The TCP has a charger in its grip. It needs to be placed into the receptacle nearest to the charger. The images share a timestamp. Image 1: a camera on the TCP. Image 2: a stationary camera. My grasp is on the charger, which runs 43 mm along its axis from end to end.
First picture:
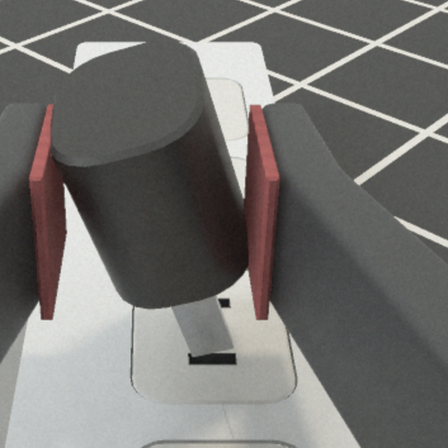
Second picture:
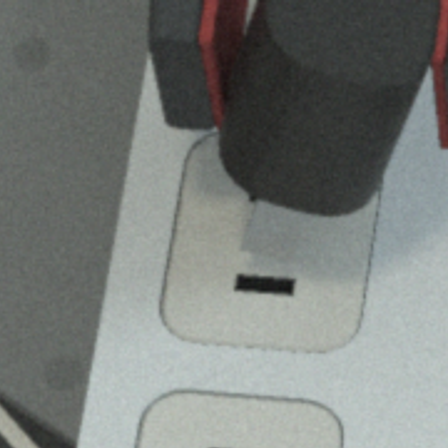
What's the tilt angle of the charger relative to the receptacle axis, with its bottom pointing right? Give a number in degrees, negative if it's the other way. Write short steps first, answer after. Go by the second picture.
Bottom at [272, 212]
30 mm back along its center line: [331, 60]
If it were straight, that would be at [251, 69]
The difference has a component of 80.8 px right
At about 8.75 px/mm, that's 80.8 / 8.75 = 9.2 mm
Its tail end leans asin(9.2 / 30) = 18° that way, so its bottom points left
Answer: -18

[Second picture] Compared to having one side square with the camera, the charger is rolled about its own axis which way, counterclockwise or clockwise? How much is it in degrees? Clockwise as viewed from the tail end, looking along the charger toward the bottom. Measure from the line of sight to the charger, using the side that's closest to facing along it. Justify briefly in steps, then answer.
Across its bottom, its midline runs from [246, 205] to [297, 218]
Square to the camera, that would run from [247, 202] to [296, 221]
So it's rolled about 9° counterclockwise
Answer: 9° counterclockwise

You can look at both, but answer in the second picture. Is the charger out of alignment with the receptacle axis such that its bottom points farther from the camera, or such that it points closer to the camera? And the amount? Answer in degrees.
1° closer

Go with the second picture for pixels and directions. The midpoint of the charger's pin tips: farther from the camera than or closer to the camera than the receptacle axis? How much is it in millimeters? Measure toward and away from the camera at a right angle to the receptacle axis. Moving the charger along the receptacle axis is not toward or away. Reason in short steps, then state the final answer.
The second picture: bottom at [272, 212], receptacle at [272, 240]
The first picture: bottom at [210, 317], receptacle at [210, 329]
Let g be the gap along the axis, d the offset away from the second picture's camera, and s the offset to the right in the second picture
s ≈ 0.5 mm
In the second picture it looks 3.3 mm out along the axis: 0.54 g + 0.84 d = 3.3
In the first picture it looks 1.8 mm out along the axis: 0.73 g - 0.64 d - 0.23 s = 1.8
Solving: g = 3.9 mm, d = 1.4 mm
Answer: 1.4 mm farther
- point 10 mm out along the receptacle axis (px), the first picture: [212, 280]
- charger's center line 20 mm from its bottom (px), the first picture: [174, 225]
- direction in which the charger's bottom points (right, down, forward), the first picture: [0.29, 0.75, 0.60]
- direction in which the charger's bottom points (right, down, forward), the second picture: [-0.28, 0.48, 0.83]
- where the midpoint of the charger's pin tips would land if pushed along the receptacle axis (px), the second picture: [274, 229]
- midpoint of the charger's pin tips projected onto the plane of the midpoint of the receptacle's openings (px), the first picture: [209, 336]
